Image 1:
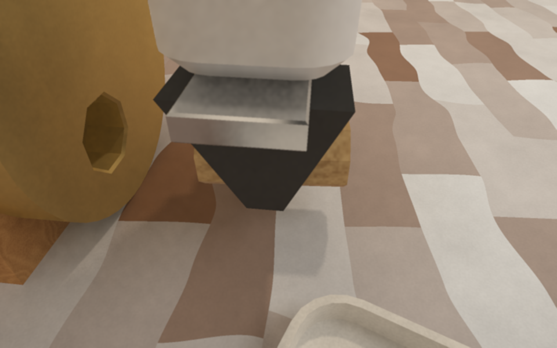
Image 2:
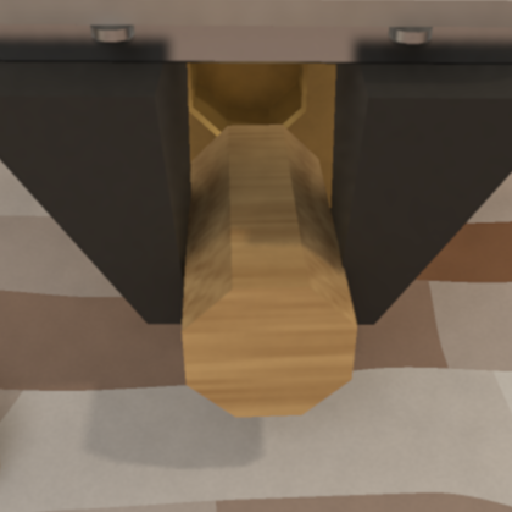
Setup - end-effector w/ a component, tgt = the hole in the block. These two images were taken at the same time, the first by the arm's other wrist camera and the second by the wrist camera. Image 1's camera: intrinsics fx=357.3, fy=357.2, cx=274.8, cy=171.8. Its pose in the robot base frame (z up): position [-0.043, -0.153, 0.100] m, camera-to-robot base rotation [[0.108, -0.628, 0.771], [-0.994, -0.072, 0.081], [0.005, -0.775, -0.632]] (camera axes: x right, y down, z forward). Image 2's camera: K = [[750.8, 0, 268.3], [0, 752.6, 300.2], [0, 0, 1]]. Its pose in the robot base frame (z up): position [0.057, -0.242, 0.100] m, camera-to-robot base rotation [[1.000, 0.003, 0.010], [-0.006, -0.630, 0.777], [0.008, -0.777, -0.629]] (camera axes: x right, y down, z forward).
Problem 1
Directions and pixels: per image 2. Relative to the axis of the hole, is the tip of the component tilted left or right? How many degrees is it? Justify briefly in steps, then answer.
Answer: Tip at (255, 183)
30 mm back along its center line: (263, 276)
If it were straight, that would be at (254, 279)
The difference has a component of 8.9 px right
At about 6.31 px/mm, that's 8.9 / 6.31 = 1.4 mm
Its rear end leans asin(1.4 / 30) = 3° that way, so its tip points left
Final answer: Left, 3°
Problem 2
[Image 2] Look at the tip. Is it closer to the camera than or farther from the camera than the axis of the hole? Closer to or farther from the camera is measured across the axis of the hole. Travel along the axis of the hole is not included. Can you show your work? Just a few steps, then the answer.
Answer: Image 2: tip at (255, 183), hole at (246, 87)
Image 1: tip at (204, 148), hole at (107, 133)
Let g be the gap along the axis, d the offset away from image 2's camera, and s the offset to the right in image 2
s ≈ 2.3 mm
In image 2 it looks 17.4 mm out along the axis: 0.39 g + 0.92 d - 0.02 s = 17.4
In image 1 it looks 30.6 mm out along the axis: 0.87 g + 0.27 d + 0.42 s = 30.6
Solving: g = 32.4 mm, d = 5.2 mm
Final answer: Farther
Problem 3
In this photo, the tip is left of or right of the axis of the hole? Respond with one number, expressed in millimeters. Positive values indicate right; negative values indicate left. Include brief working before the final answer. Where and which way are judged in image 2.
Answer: Tip at (255, 183), hole at (246, 87)
Gap along the axis ≈ 32.6 mm
Pushed straight in, it lands at (256, 109)
Its miss has a component of 10.3 px right
Scale that way ≈ 4.52 px/mm
Offset = 10.3 / 4.52 = 2.3 mm
Final answer: +2.3
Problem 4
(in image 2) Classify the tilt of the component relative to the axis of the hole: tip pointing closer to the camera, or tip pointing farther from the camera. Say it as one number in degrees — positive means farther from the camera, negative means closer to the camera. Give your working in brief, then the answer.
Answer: Tip at (255, 183)
30 mm back along its center line: (263, 276)
If it were straight, that would be at (254, 279)
The difference has a component of 3.7 px closer to the camera
At about 5.04 px/mm, that's 3.7 / 5.04 = 0.7 mm
Its rear end leans asin(0.7 / 30) = 1° that way, so its tip points farther from the camera
Final answer: +1
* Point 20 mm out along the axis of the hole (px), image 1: (164, 137)
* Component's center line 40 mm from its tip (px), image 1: (318, 151)
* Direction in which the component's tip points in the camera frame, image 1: [-1.00, -0.02, 0.06]
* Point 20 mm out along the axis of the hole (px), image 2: (245, 128)
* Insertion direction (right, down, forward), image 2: [-0.01, -0.63, 0.78]
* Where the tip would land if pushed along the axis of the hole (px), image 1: (114, 142)
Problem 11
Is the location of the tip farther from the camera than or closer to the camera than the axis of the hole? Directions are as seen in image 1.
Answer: Farther
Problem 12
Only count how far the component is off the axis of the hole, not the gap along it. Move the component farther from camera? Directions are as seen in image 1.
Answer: No
